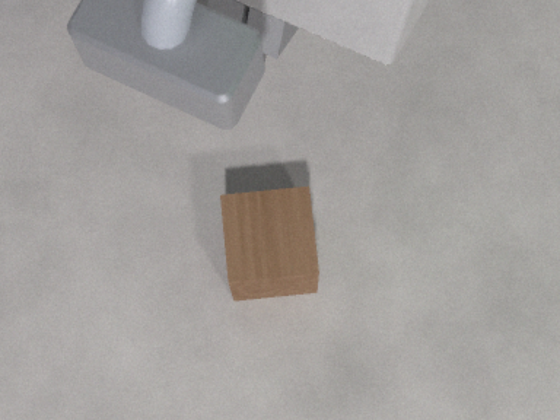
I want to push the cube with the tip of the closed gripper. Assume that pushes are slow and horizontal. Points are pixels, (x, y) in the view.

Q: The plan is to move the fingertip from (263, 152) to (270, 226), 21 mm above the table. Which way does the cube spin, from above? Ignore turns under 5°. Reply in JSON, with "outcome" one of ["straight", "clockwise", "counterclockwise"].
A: {"outcome": "straight"}
